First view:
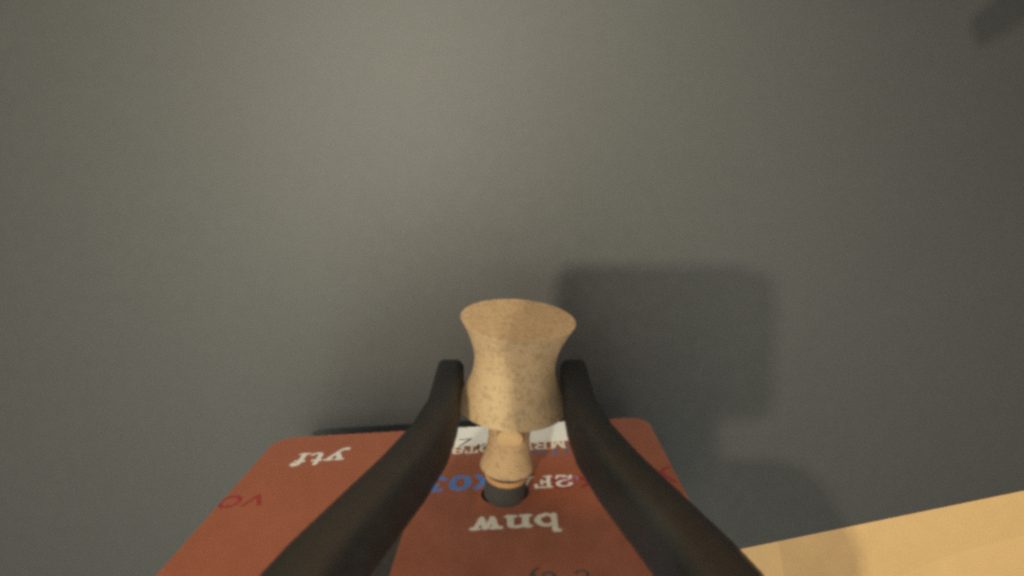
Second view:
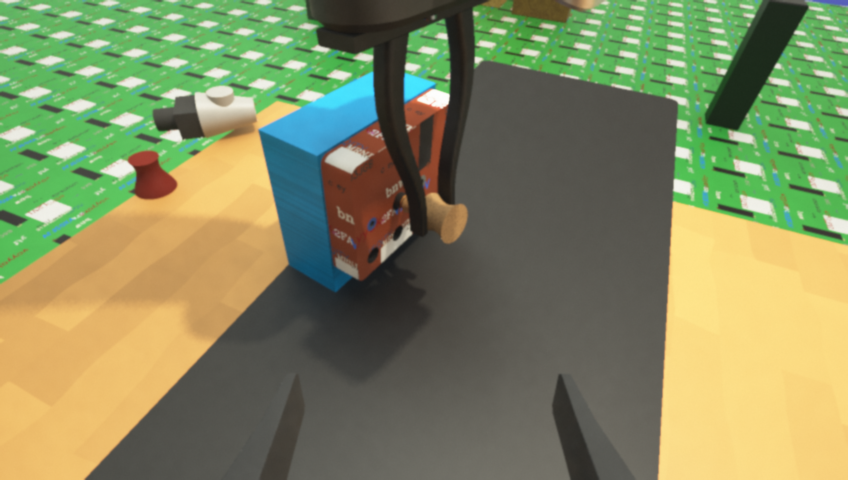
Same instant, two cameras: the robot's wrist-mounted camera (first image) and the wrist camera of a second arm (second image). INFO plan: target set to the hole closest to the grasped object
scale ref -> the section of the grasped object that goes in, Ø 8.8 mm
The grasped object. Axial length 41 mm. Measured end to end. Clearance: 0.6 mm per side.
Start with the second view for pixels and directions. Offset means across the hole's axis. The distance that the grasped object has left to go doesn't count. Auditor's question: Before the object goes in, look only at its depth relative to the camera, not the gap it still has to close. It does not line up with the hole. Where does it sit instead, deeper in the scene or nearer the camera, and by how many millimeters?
Nearer the camera, 1.9 mm
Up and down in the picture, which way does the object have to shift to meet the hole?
Down
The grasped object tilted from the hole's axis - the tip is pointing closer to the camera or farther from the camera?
farther
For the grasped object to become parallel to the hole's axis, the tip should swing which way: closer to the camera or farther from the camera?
closer
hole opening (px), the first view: (505, 492)
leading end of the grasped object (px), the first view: (504, 495)
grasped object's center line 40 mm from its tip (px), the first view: (517, 321)
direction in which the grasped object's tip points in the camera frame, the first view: [-0.07, 0.95, 0.31]
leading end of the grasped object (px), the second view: (399, 199)
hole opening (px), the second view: (398, 202)
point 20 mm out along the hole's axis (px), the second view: (426, 215)
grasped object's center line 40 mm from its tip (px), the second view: (453, 223)
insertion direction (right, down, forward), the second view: [-0.83, -0.40, 0.38]
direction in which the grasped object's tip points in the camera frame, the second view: [-0.75, -0.38, 0.55]
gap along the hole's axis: 0.9 mm
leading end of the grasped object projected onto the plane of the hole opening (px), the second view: (398, 198)
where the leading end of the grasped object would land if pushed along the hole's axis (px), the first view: (504, 498)
